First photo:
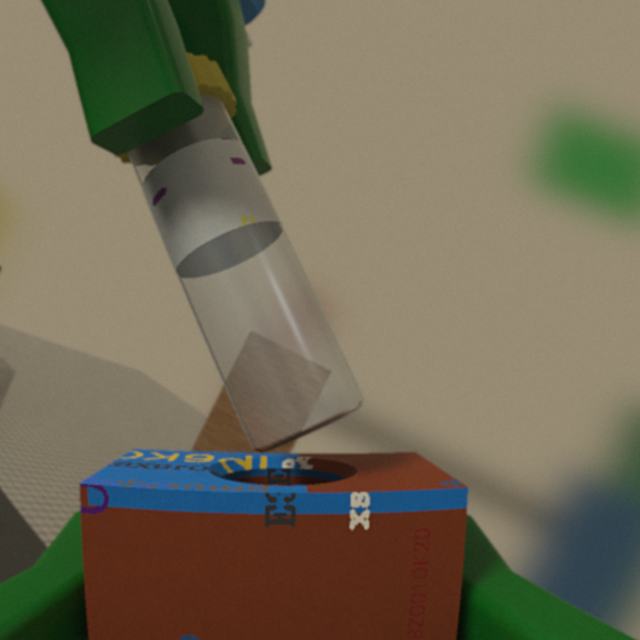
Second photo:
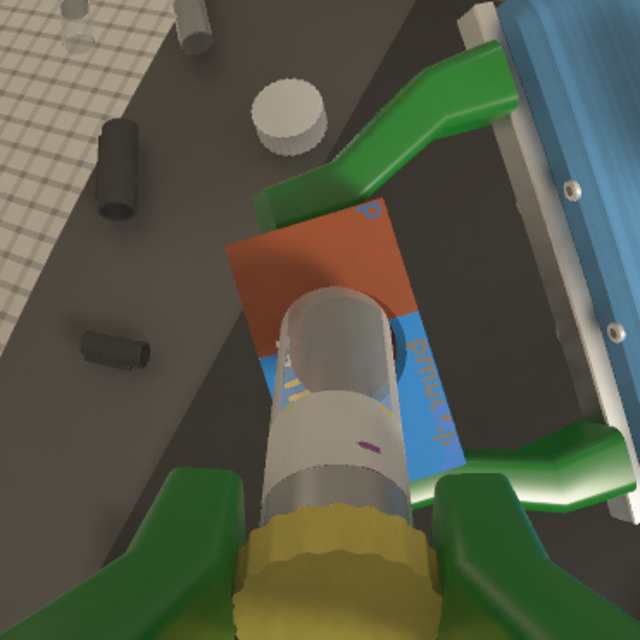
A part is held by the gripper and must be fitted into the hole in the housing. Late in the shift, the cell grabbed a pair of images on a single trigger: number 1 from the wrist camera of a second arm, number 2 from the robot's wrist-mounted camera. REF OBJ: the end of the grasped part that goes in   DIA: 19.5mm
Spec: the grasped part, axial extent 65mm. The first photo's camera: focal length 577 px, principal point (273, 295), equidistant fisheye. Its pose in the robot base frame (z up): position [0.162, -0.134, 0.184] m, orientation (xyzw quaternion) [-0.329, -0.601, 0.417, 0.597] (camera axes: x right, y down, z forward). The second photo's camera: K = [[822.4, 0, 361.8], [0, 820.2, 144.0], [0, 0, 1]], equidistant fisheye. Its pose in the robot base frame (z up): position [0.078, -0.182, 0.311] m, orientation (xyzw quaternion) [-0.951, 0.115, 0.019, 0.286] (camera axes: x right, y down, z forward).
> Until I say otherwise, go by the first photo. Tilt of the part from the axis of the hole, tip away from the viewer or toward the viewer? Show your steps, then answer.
If it were straight, the part would be seen about 83° from end-on
It's seen about 87° from end-on
Its tail end leans 87 - 83 = 4° away from the viewer, so its tip points toward the viewer
Answer: toward
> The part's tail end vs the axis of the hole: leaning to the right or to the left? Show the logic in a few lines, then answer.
Tip at (311, 429)
50 mm back along its center line: (191, 163)
If it were straight, that would be at (311, 127)
The difference has a component of 122.6 px to the left
At about 5.77 px/mm, that's 122.6 / 5.77 = 21.2 mm
Its tail end leans asin(21.2 / 50) = 25° that way, so its tip points to the right
Answer: left
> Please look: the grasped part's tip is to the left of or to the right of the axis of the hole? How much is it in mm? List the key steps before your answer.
Tip at (311, 429), hole at (282, 469)
Gap along the axis ≈ 6.5 mm
Pushed straight in, it lands at (310, 469)
Its miss has a component of 28.0 px to the right
Scale that way ≈ 6.26 px/mm
Offset = 28.0 / 6.26 = 4.5 mm
Answer: right, 4.5 mm
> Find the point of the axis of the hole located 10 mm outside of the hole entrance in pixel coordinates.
(283, 407)
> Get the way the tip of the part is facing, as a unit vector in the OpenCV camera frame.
[0.41, 0.89, -0.19]
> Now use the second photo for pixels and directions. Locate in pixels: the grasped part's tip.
(335, 331)
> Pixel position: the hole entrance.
(342, 351)
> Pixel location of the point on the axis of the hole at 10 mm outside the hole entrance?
(341, 358)
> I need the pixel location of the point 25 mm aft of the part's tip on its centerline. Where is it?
(335, 415)
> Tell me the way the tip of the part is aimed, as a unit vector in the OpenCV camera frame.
[-0.03, -0.31, 0.95]
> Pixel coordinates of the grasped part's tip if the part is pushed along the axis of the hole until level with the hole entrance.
(336, 328)
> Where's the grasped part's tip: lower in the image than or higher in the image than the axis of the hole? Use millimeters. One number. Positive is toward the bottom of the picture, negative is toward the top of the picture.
-4.3
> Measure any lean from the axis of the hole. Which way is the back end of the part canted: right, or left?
It's canted right.
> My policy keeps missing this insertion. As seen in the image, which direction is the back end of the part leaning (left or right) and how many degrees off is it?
Right, 2 degrees
